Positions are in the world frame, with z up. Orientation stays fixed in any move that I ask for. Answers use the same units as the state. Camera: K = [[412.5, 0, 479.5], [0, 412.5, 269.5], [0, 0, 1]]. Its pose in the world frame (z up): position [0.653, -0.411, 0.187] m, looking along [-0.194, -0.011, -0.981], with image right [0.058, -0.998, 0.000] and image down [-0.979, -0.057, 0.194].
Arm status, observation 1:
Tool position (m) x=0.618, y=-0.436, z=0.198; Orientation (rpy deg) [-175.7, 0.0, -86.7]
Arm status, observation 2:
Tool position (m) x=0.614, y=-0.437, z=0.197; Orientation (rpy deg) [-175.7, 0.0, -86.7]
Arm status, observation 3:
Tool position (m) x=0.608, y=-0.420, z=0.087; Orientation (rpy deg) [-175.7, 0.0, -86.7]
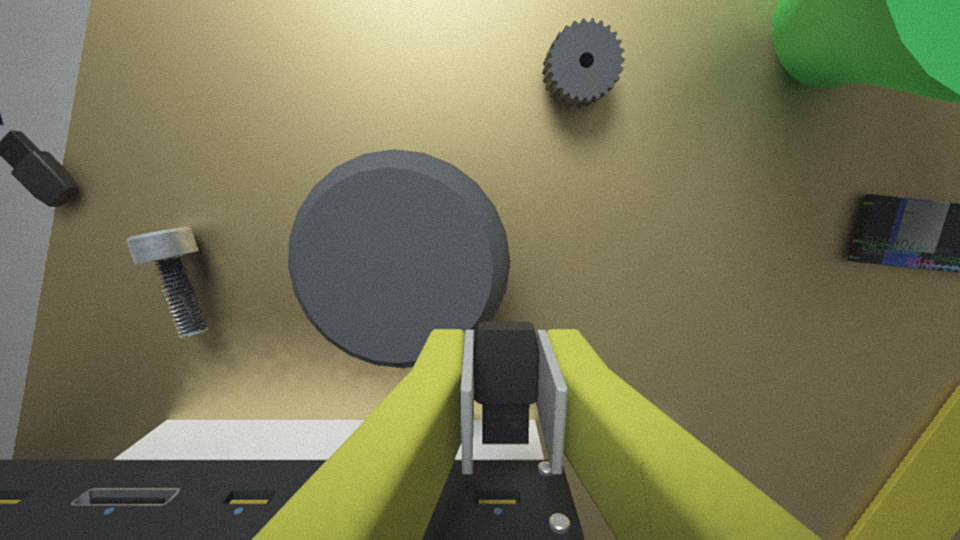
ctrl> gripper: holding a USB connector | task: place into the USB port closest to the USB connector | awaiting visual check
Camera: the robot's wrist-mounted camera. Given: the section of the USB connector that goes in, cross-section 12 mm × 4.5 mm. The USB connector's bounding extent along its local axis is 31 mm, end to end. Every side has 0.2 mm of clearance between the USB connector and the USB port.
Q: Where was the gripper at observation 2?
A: x=0.614, y=-0.437, z=0.197
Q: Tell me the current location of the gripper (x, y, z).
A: x=0.608, y=-0.420, z=0.087
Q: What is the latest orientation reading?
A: [-175.7, 0.0, -86.7]
